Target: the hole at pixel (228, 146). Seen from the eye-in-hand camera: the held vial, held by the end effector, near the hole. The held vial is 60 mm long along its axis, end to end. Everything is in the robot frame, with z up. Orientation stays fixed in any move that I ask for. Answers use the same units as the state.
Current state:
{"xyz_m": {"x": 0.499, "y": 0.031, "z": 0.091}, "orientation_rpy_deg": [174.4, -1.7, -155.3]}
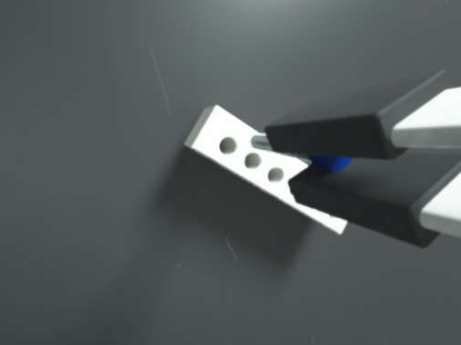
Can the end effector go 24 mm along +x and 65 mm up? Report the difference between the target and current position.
{"x": 0.024, "y": 0.000, "z": 0.065}
